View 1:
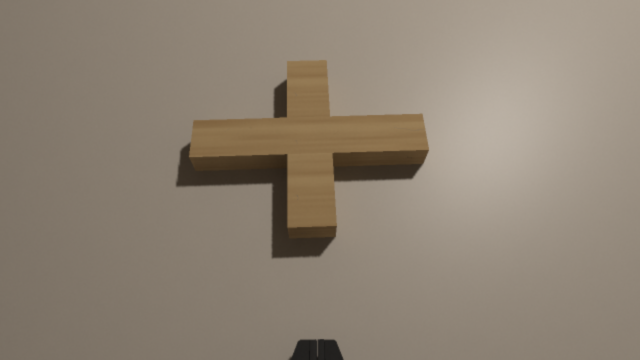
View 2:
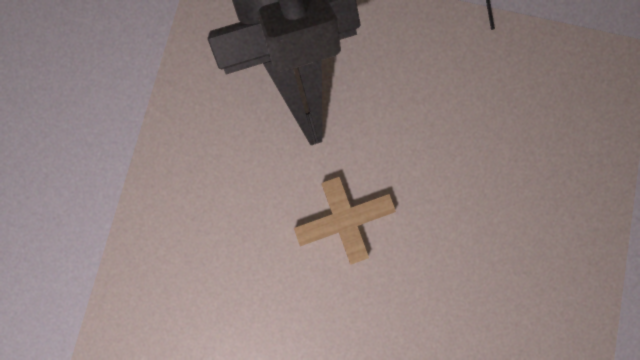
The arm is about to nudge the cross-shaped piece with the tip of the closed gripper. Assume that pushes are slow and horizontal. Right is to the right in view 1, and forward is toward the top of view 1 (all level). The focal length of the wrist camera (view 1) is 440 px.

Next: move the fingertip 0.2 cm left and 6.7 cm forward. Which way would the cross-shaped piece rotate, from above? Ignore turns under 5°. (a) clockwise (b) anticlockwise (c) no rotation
c

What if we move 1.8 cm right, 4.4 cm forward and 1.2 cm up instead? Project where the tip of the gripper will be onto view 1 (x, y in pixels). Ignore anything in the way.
(366, 209)

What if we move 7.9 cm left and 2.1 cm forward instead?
(95, 281)
